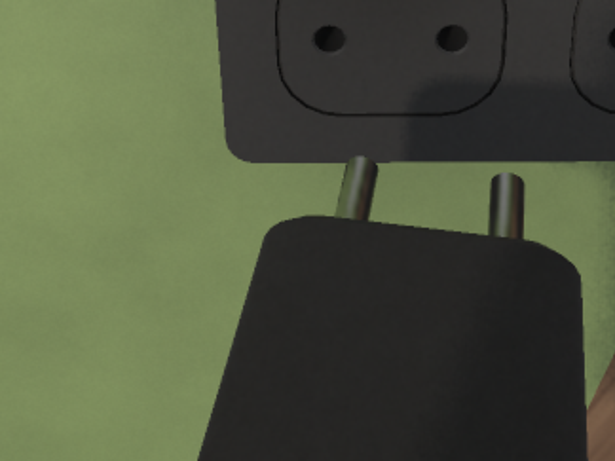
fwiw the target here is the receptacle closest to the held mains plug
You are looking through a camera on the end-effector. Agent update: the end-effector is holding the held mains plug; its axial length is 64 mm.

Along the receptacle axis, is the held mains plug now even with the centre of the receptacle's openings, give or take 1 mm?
No
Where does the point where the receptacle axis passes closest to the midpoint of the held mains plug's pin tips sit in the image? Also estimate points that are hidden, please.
[396, 151]
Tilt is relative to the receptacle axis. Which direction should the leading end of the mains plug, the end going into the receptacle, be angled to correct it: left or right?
left
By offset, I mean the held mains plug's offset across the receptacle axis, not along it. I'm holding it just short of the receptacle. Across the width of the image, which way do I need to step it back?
To the left.
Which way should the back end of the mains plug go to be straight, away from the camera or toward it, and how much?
Toward the camera, 8.0 degrees.
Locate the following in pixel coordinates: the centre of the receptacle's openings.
[391, 40]
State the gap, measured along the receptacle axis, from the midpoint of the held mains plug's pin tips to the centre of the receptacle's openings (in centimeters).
2.64
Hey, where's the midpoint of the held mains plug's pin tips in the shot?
[434, 173]
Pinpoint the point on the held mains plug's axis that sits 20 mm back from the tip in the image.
[417, 310]
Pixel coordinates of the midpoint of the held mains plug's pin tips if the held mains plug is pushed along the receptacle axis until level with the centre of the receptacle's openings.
[423, 59]
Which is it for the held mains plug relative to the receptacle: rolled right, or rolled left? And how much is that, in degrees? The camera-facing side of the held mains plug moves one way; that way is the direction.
0.0°
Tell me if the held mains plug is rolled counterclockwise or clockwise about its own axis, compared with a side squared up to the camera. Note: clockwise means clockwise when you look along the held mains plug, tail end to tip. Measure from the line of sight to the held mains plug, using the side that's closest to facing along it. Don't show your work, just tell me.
Counterclockwise
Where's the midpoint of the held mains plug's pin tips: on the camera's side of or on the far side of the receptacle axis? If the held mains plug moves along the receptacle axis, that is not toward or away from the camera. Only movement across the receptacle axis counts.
Far side
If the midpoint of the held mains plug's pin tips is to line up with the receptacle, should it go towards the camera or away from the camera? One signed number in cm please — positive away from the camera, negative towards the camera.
-0.39
